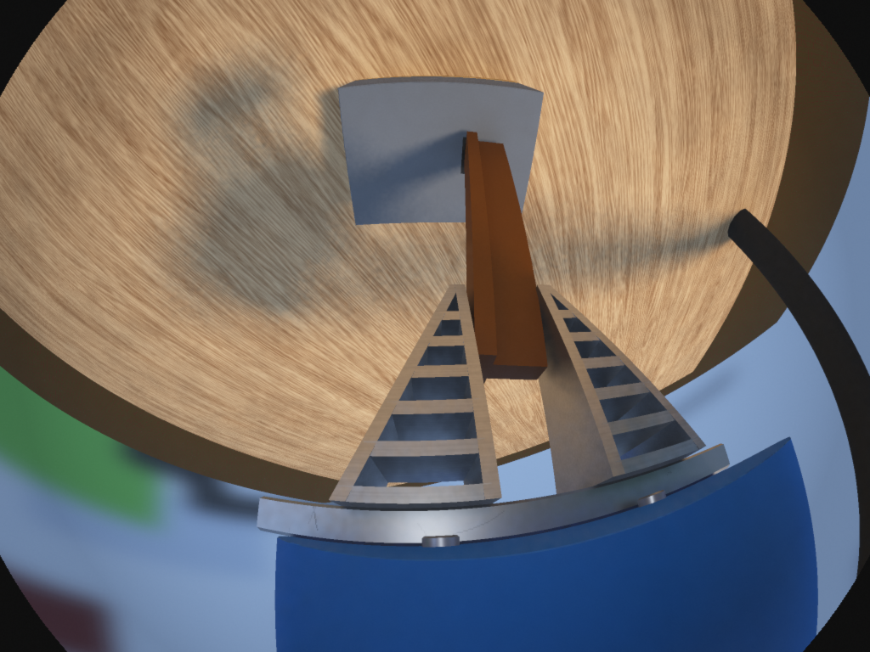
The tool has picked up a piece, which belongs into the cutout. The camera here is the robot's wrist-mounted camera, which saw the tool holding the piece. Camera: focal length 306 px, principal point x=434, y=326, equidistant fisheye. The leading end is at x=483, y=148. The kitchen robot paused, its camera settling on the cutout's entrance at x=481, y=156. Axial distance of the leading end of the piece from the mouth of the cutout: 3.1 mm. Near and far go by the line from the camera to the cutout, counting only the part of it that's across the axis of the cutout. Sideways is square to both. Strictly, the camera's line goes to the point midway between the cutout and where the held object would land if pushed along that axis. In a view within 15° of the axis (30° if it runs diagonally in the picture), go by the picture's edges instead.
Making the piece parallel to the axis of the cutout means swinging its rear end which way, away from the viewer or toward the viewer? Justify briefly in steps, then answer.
If it were straight, the piece would be seen about 20° from end-on
It's seen about 25° from end-on
Its rear end leans 25 - 20 = 5° away from the viewer, so its leading end points toward the viewer
Final answer: Toward
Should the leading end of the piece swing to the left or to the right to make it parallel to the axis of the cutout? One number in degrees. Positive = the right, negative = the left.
-9
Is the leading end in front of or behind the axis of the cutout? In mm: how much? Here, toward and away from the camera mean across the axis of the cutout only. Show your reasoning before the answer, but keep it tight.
Leading end at x=483, y=148, cutout at x=481, y=156
Gap along the axis ≈ 3.1 mm
Pushed straight in, it lands at x=482, y=146
Its miss has a component of 8.3 px toward the viewer
Scale that way ≈ 2.04 px/mm
Offset = 8.3 / 2.04 = 4.1 mm
Final answer: 4.1 mm in front
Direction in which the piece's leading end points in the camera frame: [0.06, -0.85, 0.52]
